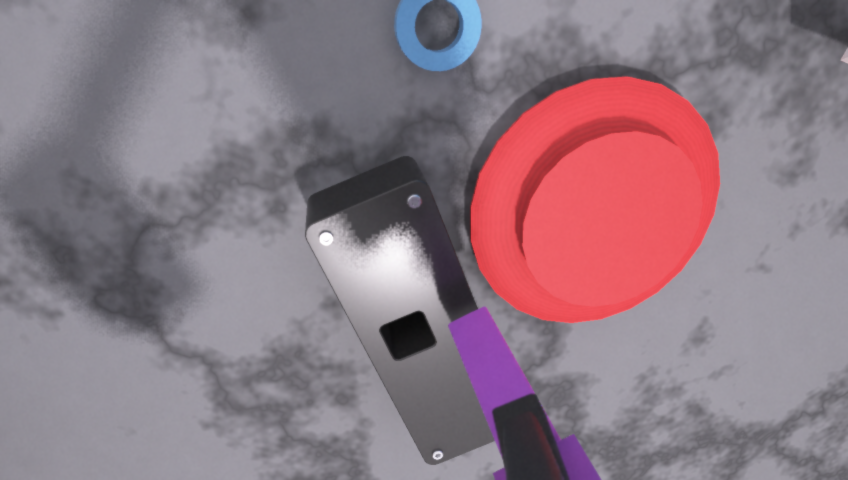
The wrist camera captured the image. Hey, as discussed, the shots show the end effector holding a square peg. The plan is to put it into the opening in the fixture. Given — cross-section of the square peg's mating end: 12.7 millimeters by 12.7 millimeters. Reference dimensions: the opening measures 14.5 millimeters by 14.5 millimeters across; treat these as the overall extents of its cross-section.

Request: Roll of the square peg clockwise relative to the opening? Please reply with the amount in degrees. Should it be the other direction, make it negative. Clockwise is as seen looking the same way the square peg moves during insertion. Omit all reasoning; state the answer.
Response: -4
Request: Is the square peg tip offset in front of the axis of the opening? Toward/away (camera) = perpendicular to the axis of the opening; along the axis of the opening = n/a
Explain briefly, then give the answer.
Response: Tip at x=474, y=330, opening at x=408, y=336
Gap along the axis ≈ 9.9 mm
Pushed straight in, it lands at x=466, y=312
Its miss has a component of 3.7 px toward the viewer
Scale that way ≈ 2.63 px/mm
Offset = 3.7 / 2.63 = 1.4 mm
Answer: Yes
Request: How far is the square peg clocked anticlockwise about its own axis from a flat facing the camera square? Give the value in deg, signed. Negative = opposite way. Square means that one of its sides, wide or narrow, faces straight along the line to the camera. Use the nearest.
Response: 1
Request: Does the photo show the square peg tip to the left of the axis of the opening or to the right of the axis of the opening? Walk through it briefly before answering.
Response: Tip at x=474, y=330, opening at x=408, y=336
Gap along the axis ≈ 9.9 mm
Pushed straight in, it lands at x=466, y=312
Its miss has a component of 62.6 px to the right
Scale that way ≈ 3.16 px/mm
Offset = 62.6 / 3.16 = 19.8 mm
Answer: Right
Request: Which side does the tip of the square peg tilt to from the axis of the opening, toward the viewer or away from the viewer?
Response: Away
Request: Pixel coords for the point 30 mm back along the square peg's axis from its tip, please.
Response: x=503, y=391
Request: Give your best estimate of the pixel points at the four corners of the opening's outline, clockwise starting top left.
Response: x=378, y=327, x=421, y=310, x=437, y=344, x=395, y=361
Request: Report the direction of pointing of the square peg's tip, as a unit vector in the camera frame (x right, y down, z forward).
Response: [-0.16, -0.38, 0.91]
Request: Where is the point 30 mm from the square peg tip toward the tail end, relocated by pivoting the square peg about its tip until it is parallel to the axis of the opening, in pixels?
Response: x=502, y=395
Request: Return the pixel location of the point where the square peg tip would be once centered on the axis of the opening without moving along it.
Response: x=412, y=354
